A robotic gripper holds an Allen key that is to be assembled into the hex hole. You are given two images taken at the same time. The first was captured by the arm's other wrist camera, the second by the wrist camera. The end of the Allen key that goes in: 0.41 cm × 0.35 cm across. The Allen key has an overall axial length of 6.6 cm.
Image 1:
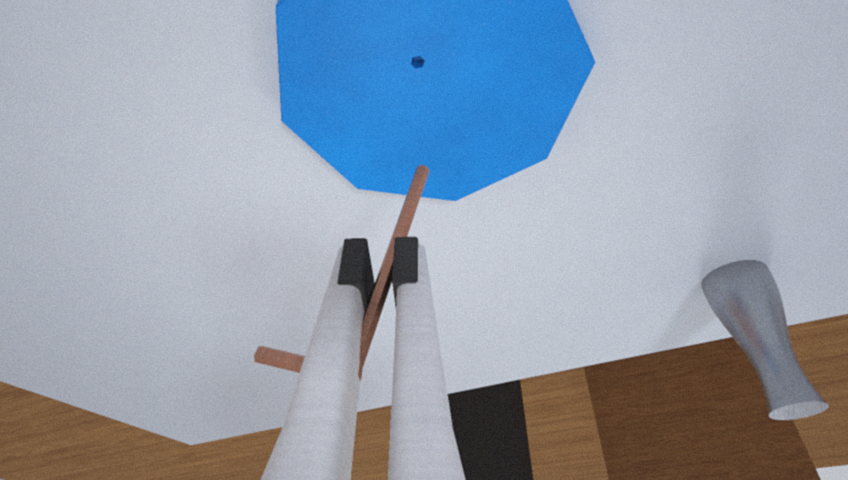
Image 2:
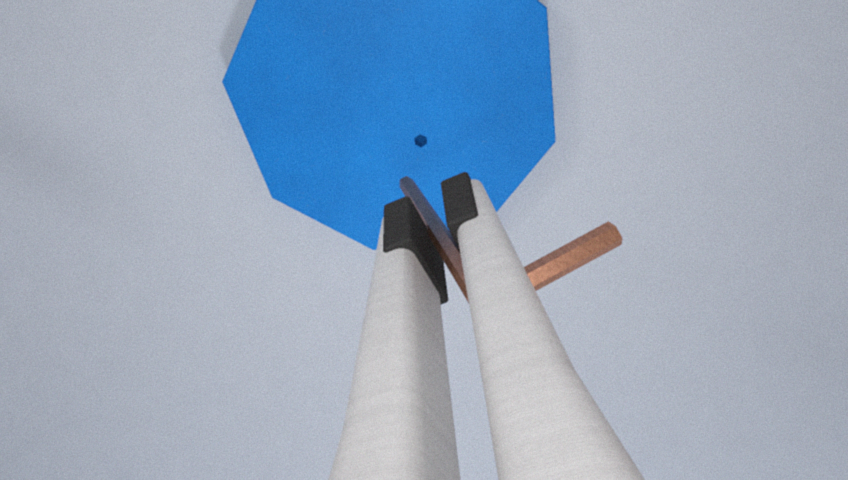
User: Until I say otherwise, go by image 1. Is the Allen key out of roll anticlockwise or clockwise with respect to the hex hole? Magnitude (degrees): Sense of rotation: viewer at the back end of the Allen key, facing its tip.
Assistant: 10° clockwise
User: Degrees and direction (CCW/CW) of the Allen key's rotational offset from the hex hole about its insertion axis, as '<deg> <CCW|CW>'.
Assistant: 10 CW
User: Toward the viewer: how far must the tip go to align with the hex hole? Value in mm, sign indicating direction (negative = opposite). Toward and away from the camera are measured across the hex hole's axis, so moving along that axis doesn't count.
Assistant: 7.0
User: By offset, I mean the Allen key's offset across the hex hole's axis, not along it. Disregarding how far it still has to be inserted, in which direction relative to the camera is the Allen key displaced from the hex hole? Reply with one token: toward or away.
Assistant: away
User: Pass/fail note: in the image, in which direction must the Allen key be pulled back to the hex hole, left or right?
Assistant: Left
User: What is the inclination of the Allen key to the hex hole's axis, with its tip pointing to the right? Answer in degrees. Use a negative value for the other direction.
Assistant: 15
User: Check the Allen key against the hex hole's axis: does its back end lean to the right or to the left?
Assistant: Left
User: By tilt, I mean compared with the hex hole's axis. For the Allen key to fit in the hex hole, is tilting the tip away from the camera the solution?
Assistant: Yes
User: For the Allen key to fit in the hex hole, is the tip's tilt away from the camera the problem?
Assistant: No
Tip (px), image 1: [423, 168]
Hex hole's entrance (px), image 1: [417, 62]
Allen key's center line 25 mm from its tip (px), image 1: [399, 236]
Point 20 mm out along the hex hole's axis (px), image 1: [417, 97]
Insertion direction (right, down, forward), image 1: [0.00, -0.78, 0.62]
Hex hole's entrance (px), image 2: [420, 140]
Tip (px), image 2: [405, 182]
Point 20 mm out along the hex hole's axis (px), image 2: [420, 164]
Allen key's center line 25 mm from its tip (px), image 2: [426, 214]
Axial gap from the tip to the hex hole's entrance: 45.1 mm
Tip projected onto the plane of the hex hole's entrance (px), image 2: [408, 124]
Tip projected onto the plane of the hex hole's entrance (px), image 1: [422, 80]
